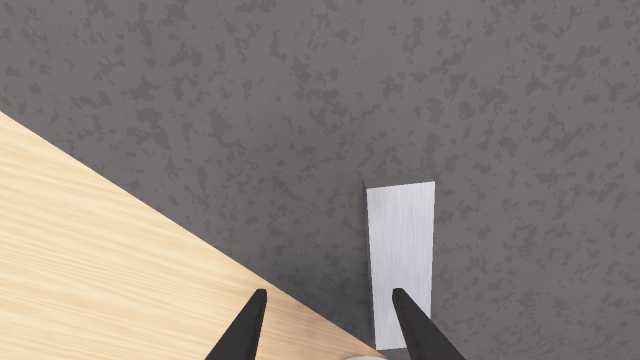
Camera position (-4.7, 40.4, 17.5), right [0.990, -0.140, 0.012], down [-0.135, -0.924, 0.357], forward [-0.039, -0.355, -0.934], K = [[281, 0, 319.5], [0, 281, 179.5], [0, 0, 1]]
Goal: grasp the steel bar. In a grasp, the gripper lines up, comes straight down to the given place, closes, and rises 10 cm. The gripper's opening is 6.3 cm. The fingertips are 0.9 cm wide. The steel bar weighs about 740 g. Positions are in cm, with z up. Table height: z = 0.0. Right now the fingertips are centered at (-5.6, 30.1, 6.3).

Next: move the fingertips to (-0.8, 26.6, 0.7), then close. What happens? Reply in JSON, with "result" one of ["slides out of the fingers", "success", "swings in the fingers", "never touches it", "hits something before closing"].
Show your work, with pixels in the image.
Open fingertips: (354, 267) and (440, 266)
Their height above the table: 0.7 cm
Way in: clear.
The fingers overlap it by 0.9 cm from their tips.
Width at the pads: 4.2 cm
Once gripped, the pads press on it about 5° from head-on.
Weight: about 740 g
Center of mass: (398, 269), 0.2 cm horizontally from the middle of where it's gripped
The pads can hold that.
Answer: {"result": "success"}

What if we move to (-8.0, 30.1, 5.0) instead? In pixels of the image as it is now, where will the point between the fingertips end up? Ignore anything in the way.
(284, 280)

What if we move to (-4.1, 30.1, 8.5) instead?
(365, 327)

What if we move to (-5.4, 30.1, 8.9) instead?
(336, 338)
